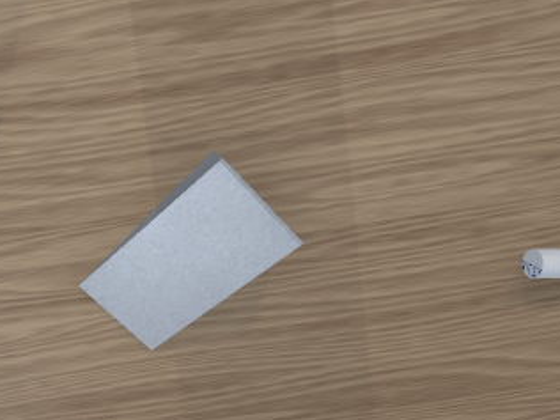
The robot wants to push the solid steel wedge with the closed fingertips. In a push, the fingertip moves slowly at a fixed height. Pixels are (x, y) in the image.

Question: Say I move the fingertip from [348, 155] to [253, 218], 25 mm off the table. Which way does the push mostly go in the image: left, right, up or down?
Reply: left

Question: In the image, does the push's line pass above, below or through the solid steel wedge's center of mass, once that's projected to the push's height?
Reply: Through it

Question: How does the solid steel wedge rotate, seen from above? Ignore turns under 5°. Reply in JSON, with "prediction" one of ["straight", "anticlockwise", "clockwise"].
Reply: {"prediction": "straight"}
